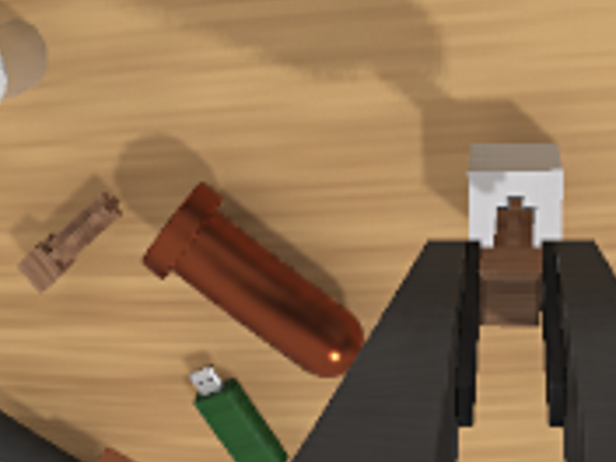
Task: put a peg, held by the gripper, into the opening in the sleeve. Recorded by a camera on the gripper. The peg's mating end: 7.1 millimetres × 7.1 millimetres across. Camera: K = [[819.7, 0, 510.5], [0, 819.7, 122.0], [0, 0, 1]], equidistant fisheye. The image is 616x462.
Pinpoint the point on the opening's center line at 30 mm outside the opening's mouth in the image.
(518, 281)

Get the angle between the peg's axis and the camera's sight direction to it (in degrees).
23°

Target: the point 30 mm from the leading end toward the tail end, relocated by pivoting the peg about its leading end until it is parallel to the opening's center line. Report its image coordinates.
(517, 288)

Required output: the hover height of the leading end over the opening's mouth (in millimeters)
9 mm

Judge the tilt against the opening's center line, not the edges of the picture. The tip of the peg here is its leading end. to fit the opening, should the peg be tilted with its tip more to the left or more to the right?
left

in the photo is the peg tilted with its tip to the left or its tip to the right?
right

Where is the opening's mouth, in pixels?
(515, 214)

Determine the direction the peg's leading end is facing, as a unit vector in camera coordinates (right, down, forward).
[0.03, -0.29, 0.96]

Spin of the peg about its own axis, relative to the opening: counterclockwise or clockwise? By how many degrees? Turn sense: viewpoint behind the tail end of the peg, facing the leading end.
0°

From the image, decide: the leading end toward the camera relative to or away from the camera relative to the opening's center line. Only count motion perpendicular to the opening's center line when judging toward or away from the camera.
toward

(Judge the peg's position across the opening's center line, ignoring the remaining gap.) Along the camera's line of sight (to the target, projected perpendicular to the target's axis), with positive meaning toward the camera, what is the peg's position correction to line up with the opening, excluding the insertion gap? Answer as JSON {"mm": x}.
{"mm": -4}

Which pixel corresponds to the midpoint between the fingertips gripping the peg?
(511, 256)

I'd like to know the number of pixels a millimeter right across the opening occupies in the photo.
4.8

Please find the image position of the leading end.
(515, 215)
